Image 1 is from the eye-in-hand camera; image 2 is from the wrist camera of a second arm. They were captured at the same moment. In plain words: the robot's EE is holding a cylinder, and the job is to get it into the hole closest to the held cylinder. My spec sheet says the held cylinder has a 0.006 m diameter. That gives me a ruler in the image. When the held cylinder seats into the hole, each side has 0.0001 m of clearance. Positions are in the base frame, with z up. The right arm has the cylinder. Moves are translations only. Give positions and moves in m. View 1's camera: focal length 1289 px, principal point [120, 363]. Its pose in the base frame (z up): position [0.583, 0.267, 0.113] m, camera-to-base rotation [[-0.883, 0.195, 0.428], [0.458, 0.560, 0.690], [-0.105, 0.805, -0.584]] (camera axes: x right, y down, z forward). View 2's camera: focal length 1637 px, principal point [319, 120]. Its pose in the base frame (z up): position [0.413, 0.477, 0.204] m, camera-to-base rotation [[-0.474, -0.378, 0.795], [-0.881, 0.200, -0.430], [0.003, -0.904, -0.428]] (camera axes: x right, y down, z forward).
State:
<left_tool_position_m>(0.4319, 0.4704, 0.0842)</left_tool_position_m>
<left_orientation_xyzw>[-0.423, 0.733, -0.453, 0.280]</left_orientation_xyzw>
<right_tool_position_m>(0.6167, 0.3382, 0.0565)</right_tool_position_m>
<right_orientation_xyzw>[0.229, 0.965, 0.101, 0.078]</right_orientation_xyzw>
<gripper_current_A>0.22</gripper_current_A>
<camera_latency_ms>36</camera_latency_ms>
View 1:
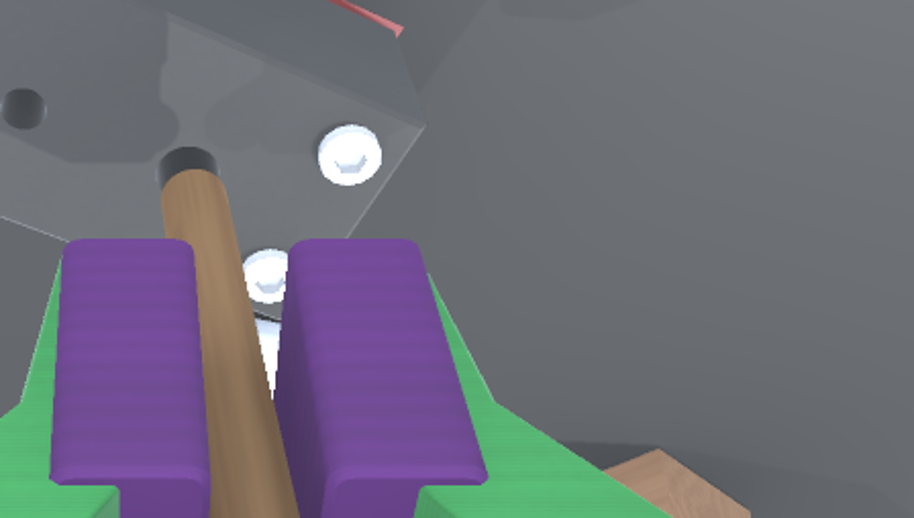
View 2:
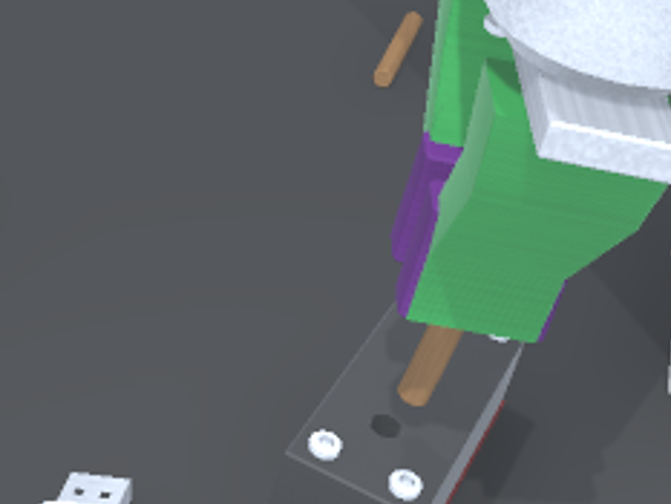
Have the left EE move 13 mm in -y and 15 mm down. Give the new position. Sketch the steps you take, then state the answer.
Now at (0.4319, 0.4704, 0.0842)
Move by (0.0000, -0.0130, -0.0150)
x: 0.4319 + 0.0000 = 0.4319
y: 0.4704 - 0.0130 = 0.4574
z: 0.0842 - 0.0150 = 0.0692
Final answer: (0.4319, 0.4574, 0.0692)
